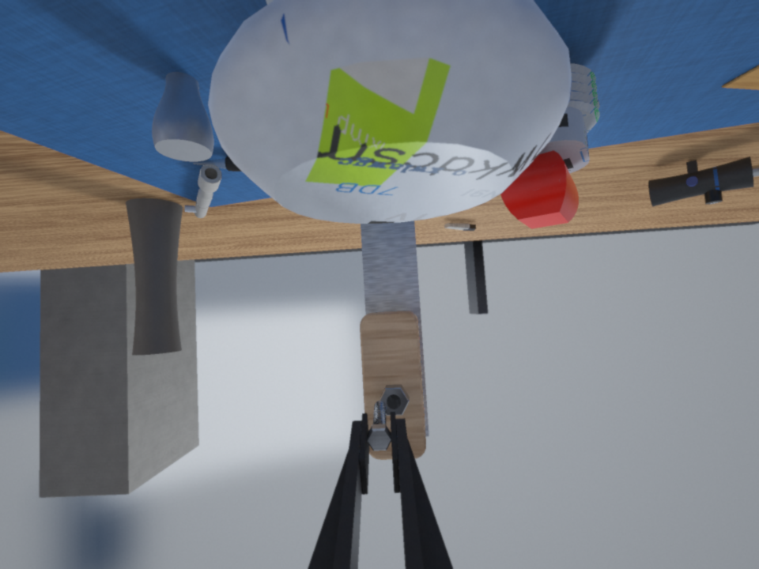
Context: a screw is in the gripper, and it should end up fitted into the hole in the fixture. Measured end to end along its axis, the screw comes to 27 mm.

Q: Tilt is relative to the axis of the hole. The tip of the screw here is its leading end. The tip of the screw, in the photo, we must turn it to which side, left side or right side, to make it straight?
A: right

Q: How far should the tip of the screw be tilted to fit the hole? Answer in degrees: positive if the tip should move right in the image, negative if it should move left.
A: +7.8°

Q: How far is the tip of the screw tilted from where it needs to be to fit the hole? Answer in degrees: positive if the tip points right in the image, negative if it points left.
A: -7.8°

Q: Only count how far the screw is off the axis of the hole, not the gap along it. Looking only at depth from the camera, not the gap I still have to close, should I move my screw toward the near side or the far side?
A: Toward the near side.

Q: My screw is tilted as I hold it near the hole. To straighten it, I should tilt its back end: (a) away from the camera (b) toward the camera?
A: b

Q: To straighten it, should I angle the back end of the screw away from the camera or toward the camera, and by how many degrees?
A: Toward the camera, 6.7 degrees

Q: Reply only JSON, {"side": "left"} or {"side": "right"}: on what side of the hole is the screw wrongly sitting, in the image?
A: {"side": "left"}

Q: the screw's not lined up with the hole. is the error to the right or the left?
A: to the left
